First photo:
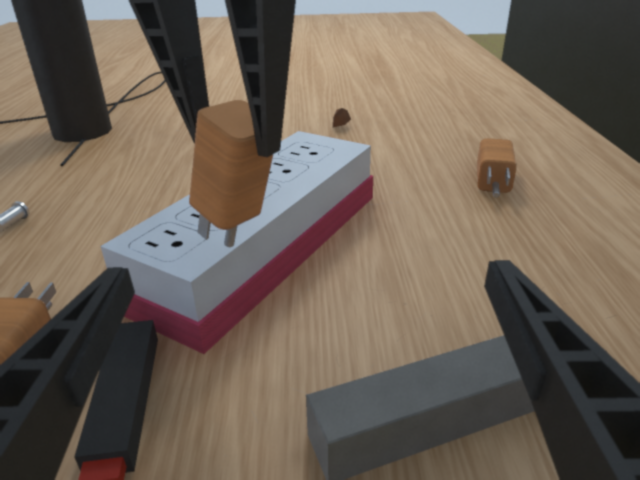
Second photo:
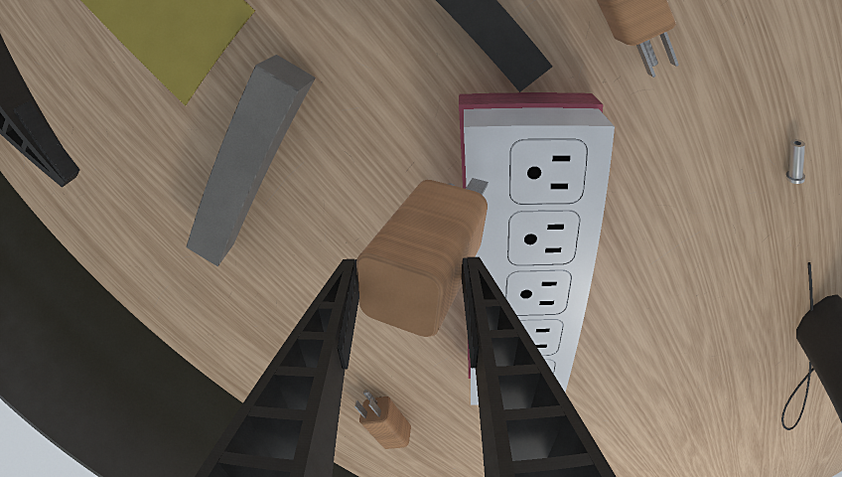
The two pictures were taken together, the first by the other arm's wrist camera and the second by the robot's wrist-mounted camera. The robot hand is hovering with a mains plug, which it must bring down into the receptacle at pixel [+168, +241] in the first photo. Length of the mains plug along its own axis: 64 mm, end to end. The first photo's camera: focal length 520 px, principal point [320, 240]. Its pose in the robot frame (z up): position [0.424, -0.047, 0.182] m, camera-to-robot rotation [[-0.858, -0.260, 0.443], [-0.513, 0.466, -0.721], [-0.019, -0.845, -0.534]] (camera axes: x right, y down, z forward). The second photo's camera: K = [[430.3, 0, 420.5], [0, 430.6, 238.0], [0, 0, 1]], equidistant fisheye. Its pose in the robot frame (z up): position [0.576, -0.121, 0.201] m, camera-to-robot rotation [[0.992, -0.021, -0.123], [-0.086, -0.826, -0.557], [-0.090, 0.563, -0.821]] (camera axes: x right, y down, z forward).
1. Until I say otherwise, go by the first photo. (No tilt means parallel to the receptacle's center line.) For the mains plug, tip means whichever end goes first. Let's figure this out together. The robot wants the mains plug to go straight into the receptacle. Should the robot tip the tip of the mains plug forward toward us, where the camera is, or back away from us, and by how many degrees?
Forward toward us, 13 degrees.
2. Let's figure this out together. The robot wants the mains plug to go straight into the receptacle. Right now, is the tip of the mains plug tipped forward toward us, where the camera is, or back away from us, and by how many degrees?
Back away from us, 13 degrees.
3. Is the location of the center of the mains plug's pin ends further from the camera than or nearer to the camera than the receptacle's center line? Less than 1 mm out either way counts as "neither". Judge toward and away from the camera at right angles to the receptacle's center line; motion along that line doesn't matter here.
nearer
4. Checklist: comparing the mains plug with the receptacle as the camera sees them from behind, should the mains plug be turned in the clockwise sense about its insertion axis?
No
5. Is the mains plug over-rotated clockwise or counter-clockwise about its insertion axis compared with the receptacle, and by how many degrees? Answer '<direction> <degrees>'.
clockwise 9
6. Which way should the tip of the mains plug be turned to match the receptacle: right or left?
Right
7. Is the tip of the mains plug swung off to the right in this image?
No.
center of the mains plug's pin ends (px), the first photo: [220, 237]
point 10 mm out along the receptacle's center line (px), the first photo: [165, 224]
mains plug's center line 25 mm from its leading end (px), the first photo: [227, 195]
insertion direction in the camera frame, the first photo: [0.02, 0.85, 0.53]
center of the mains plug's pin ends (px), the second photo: [465, 191]
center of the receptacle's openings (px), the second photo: [548, 172]
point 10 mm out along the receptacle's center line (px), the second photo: [552, 183]
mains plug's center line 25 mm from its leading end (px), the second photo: [443, 225]
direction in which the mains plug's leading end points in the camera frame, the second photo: [0.38, -0.55, 0.75]
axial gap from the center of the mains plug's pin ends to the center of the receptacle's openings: 11 mm
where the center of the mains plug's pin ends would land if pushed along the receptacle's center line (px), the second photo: [465, 178]
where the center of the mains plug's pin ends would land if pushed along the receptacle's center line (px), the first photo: [223, 257]
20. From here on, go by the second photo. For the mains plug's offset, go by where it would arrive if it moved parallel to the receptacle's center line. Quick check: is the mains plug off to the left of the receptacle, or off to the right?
It's off to the left.
